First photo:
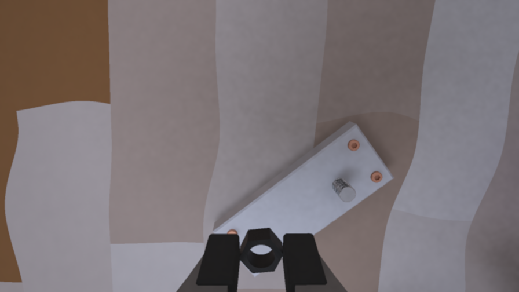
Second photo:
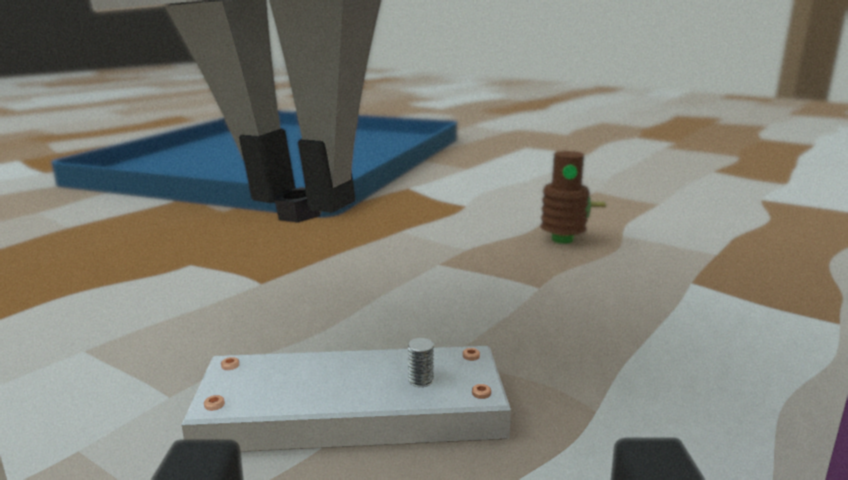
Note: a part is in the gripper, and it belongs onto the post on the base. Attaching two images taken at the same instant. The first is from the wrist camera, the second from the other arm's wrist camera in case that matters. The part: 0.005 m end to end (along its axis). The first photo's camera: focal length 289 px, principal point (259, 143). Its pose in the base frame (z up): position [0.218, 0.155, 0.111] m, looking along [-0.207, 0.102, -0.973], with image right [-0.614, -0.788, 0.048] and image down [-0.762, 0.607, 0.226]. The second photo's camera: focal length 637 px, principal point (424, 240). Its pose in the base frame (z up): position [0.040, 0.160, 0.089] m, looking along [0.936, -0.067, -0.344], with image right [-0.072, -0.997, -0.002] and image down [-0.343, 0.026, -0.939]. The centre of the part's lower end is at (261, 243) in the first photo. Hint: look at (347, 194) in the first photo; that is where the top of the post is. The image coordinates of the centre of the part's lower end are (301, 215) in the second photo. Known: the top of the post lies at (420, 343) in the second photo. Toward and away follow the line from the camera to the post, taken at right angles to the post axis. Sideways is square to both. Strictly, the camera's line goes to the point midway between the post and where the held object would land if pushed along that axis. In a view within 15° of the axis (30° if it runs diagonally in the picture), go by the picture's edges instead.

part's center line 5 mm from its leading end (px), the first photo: (261, 256)
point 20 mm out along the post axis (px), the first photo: (372, 222)
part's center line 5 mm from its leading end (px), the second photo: (297, 194)
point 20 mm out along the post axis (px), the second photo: (420, 260)
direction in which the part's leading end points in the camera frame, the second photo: [0.09, 0.92, 0.38]
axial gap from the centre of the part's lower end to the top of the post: 25.1 mm
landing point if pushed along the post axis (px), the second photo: (308, 312)
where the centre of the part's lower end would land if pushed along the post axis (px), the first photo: (257, 203)
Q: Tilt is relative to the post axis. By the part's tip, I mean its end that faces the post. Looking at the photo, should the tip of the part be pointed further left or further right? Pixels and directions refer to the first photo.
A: It should be pointed further left.
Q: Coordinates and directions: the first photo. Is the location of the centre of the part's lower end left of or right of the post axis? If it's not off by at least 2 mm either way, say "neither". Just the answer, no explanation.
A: left
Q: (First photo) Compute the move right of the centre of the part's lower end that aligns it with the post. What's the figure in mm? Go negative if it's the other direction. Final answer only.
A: 29.8
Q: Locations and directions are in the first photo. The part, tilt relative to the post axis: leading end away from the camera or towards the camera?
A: towards
